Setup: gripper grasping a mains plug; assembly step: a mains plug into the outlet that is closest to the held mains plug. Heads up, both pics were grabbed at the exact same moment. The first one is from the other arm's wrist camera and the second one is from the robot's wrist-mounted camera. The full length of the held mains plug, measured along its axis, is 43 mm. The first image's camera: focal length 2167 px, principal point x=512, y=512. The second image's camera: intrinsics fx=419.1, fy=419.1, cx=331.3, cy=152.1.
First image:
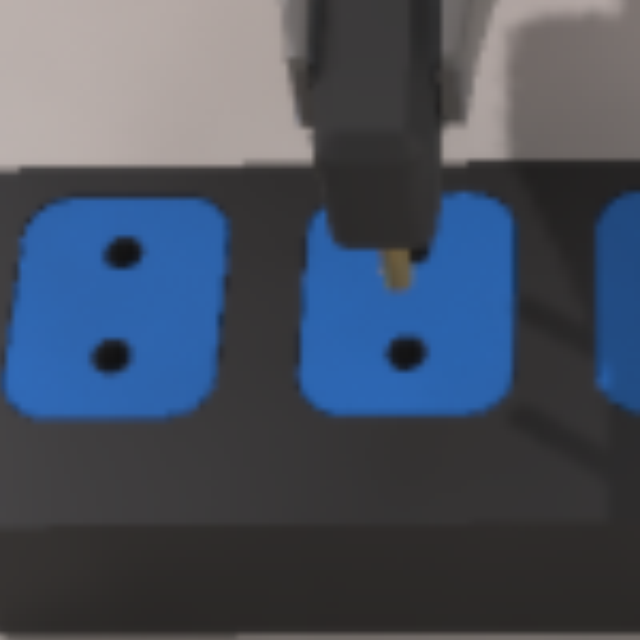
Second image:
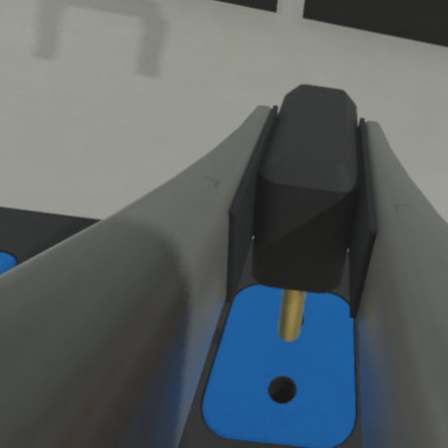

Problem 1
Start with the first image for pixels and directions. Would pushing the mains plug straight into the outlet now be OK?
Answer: Yes. It's lined up and straight, so slide it straight in.
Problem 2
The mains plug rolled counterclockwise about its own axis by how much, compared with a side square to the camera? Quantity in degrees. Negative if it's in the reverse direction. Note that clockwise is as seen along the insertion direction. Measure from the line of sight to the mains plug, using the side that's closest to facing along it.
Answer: -9
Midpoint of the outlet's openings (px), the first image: x=408, y=300
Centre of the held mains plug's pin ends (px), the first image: x=401, y=227
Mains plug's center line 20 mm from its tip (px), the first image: x=389, y=143
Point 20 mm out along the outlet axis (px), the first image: x=397, y=224
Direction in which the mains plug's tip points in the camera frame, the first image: [0.04, 0.47, 0.88]
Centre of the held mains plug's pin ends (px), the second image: x=293, y=297
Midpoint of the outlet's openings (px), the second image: x=287, y=351
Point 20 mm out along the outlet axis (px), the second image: x=296, y=290
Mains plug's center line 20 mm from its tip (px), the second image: x=303, y=223
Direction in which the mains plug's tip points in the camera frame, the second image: [-0.14, 0.88, 0.45]
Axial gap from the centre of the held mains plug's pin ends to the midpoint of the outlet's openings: 18 mm
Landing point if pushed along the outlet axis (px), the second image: x=285, y=352
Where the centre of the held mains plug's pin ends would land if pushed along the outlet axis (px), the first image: x=411, y=298
